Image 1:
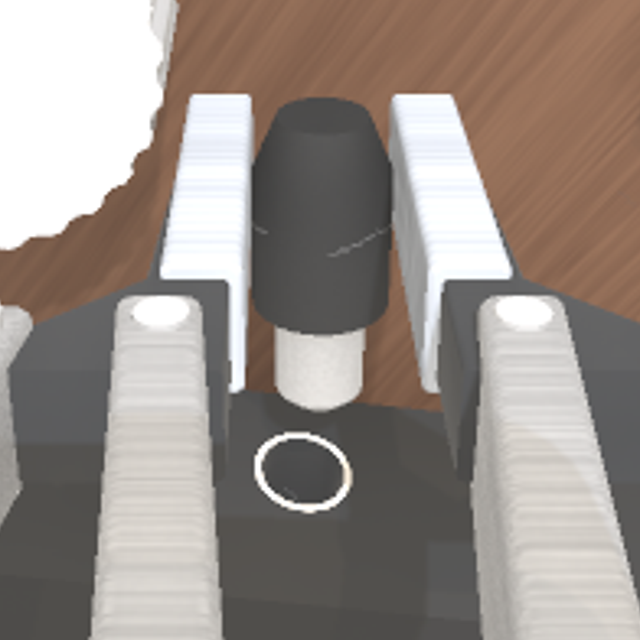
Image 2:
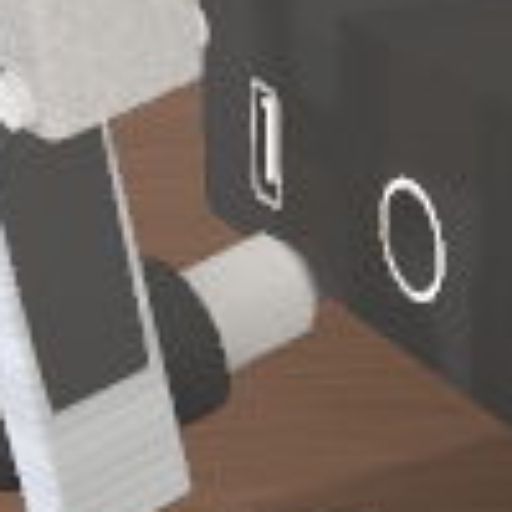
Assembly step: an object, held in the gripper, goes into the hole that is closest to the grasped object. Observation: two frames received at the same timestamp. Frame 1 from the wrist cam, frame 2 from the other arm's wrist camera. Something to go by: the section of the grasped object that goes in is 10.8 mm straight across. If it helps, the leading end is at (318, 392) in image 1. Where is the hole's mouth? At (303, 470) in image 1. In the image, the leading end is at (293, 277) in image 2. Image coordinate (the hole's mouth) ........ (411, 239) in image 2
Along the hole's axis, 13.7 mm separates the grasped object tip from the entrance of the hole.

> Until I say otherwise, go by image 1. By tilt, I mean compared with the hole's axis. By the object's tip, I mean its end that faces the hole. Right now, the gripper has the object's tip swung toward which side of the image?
Right

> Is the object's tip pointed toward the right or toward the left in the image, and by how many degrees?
Toward the right, 10°

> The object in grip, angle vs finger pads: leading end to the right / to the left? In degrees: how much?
0°

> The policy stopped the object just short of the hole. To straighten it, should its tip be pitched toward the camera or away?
Its tip should be pitched away from the camera.
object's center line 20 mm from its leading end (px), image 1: (321, 254)
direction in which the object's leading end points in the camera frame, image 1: [0.00, 0.92, 0.40]
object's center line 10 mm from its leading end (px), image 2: (212, 318)
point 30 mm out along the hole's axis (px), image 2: (144, 299)
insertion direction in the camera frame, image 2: [0.89, -0.21, 0.41]
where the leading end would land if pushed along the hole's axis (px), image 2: (412, 250)
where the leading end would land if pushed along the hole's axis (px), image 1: (302, 464)

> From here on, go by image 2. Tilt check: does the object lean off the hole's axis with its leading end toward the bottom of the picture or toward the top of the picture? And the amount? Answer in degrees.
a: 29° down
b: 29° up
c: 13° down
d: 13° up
d
